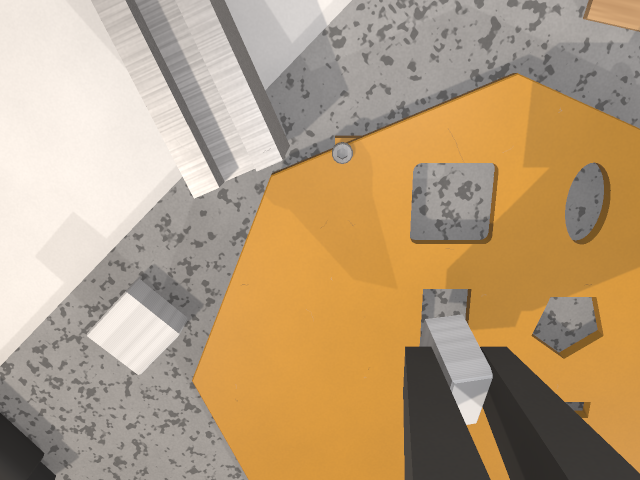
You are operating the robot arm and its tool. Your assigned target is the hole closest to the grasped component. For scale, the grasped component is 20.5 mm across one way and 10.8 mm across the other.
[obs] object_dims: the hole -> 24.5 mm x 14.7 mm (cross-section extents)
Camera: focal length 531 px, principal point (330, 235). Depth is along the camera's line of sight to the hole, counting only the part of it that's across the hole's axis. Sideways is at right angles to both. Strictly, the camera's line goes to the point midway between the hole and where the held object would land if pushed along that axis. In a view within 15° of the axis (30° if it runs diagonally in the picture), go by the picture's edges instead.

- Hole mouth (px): (444, 325)
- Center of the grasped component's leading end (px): (437, 340)
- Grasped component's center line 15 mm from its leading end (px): (456, 384)
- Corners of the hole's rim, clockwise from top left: (423, 289), (471, 289), (465, 359), (418, 359)
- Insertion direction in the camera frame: [0.00, -0.31, 0.95]
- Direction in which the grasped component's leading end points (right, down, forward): [-0.19, -0.61, 0.77]
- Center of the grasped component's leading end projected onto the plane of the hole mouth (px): (428, 316)
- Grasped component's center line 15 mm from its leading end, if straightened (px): (448, 369)
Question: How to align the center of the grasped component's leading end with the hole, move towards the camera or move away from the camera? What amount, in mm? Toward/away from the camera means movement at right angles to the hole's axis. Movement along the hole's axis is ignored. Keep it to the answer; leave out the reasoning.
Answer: 4.8 mm away
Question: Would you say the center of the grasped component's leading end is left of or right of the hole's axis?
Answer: Left
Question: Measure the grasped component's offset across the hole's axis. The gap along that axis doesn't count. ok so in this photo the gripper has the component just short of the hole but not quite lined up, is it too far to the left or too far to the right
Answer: too far to the left
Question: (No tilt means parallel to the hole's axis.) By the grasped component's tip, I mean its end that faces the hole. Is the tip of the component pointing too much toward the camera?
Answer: Yes
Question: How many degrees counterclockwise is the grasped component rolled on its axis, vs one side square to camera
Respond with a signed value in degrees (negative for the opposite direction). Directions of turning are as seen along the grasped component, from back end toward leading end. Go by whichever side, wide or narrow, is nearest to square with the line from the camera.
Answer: -24
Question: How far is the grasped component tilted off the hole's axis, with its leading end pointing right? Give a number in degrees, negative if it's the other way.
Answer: -2
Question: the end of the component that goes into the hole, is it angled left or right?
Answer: left
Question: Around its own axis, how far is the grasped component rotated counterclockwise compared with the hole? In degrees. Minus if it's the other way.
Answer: 0
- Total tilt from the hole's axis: 23°
